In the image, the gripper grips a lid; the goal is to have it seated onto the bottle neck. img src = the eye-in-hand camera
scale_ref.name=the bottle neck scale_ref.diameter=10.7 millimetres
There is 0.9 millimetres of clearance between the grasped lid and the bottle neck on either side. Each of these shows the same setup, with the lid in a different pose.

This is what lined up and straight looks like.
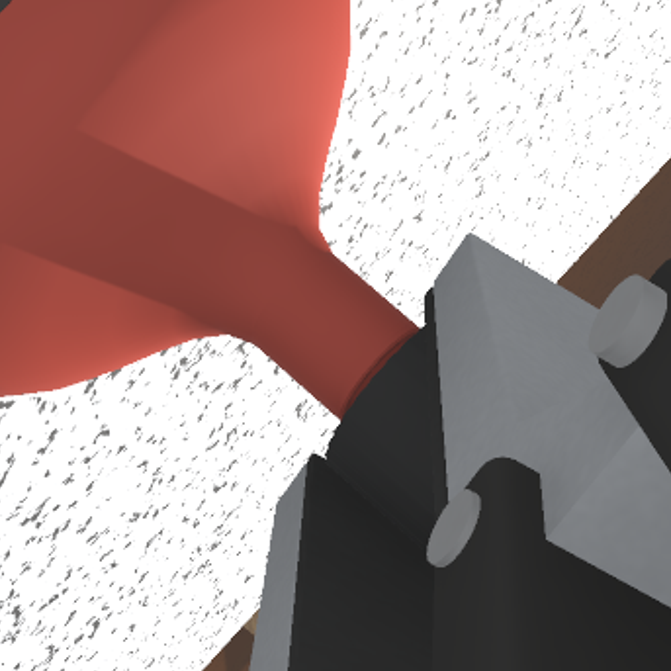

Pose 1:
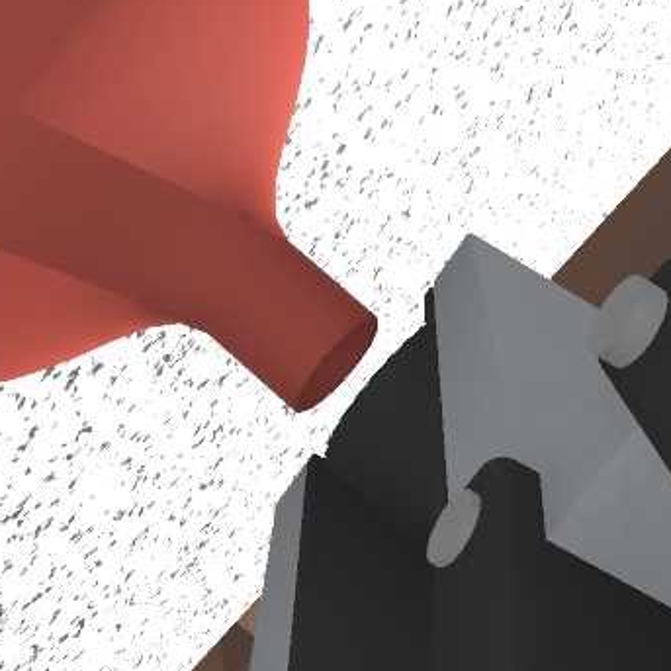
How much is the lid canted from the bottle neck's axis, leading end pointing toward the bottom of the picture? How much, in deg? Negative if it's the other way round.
0
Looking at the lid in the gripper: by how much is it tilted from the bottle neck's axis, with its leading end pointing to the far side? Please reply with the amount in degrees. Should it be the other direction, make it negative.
1
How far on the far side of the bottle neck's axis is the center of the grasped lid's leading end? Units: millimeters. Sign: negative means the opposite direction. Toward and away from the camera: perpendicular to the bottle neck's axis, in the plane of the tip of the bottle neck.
4.2
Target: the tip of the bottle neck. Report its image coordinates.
x=338, y=366
